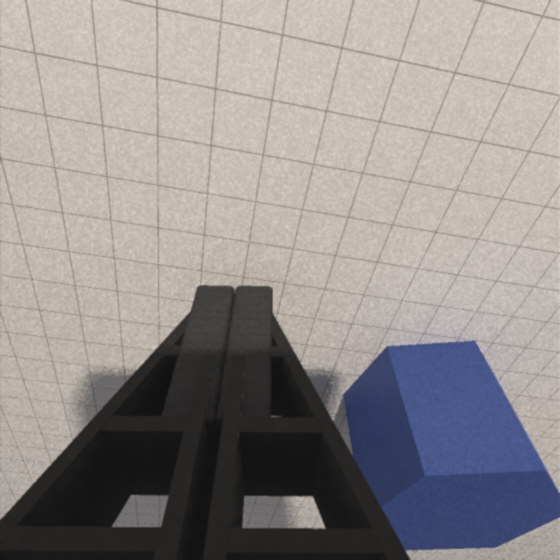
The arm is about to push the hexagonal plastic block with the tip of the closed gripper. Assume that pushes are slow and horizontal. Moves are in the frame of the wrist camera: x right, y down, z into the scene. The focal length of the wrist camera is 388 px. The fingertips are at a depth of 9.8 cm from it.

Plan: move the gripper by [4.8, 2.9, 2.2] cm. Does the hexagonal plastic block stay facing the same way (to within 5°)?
Yes
